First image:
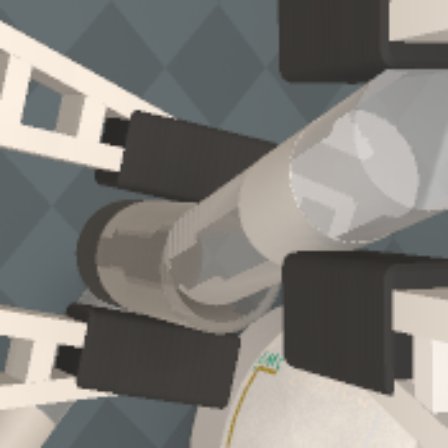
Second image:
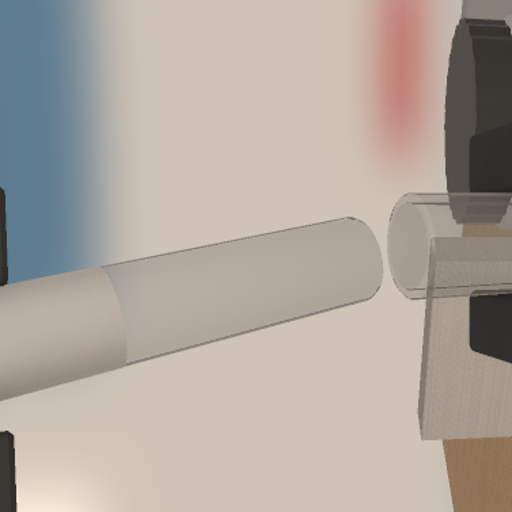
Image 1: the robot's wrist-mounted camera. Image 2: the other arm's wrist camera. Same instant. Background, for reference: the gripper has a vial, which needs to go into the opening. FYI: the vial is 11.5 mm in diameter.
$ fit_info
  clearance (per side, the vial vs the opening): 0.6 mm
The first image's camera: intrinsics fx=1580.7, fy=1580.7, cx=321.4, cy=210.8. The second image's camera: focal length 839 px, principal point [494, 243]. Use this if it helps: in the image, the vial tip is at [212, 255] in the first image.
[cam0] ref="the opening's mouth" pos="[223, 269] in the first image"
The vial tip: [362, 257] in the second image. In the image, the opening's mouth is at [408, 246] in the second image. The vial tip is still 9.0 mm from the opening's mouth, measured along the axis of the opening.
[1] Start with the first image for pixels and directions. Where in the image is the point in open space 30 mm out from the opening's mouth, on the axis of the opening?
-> [320, 285]
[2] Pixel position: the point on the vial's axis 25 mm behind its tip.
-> [275, 220]
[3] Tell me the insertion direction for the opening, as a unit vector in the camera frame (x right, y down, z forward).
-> [-0.39, -0.02, 0.92]
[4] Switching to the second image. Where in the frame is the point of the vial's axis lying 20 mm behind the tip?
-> [217, 291]
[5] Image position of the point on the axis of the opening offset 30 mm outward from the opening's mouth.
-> [191, 253]
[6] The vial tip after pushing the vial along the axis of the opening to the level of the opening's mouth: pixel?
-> [423, 255]
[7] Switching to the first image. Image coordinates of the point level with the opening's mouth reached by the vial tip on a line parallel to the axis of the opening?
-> [188, 252]
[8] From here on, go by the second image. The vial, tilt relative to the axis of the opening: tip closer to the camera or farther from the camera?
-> farther
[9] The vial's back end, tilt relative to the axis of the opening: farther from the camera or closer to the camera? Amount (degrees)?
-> 6° closer
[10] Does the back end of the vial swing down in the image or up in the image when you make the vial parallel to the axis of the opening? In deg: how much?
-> 10° up
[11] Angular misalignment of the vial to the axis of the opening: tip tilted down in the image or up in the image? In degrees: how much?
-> 10° up
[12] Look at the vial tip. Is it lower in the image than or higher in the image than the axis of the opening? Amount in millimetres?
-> 1.3 mm lower
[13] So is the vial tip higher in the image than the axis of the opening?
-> no
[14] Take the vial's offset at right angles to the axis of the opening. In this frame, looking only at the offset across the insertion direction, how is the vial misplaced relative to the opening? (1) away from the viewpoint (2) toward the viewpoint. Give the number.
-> 2
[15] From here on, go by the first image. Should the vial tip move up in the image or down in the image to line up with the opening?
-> down
